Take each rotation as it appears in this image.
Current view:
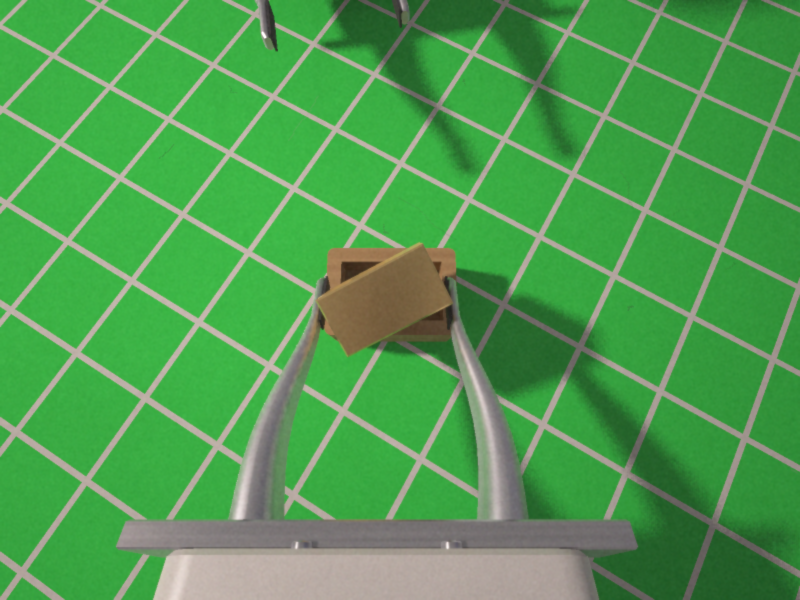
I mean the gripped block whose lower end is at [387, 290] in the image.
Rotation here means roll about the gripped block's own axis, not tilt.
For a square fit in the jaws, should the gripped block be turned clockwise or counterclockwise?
Clockwise
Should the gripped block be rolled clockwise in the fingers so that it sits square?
Yes
